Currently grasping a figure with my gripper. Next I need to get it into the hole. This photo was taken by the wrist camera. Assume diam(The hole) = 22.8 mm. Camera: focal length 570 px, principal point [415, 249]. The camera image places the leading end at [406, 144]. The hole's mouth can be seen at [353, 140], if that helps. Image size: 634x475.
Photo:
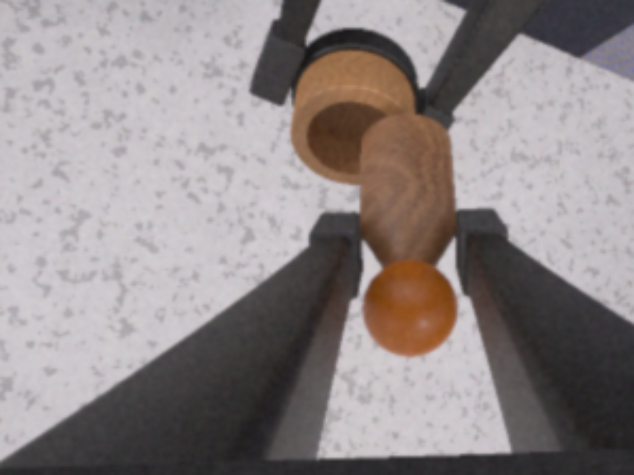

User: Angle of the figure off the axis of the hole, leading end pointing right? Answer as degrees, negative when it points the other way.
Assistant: 0
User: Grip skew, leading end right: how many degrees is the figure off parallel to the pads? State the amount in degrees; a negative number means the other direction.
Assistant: 0
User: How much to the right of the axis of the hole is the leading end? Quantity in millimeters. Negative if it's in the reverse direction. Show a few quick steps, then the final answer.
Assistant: Leading end at [406, 144], hole at [353, 140]
Gap along the axis ≈ 3.0 mm
Pushed straight in, it lands at [406, 137]
Its miss has a component of 53.2 px right
Scale that way ≈ 4.05 px/mm
Offset = 53.2 / 4.05 = 13.1 mm
=> 13.1
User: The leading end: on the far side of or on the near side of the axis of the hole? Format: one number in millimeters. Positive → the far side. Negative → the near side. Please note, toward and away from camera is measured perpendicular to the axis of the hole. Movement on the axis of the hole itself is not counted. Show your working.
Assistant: Leading end at [406, 144], hole at [353, 140]
Gap along the axis ≈ 3.0 mm
Pushed straight in, it lands at [406, 137]
Its miss has a component of 5.0 px to the near side
Scale that way ≈ 3.22 px/mm
Offset = 5.0 / 3.22 = 1.6 mm
=> -1.6
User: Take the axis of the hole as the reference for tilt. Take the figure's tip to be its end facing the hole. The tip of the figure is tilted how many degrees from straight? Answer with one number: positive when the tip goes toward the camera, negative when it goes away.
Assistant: +9°
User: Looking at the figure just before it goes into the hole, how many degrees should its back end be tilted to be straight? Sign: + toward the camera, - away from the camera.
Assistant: +9°
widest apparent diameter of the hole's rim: 92 px
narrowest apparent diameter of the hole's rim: 73 px
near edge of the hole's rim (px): [352, 101]
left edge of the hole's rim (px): [306, 138]
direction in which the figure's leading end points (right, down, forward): [-0.02, -0.86, 0.52]
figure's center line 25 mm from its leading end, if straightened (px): [408, 219]
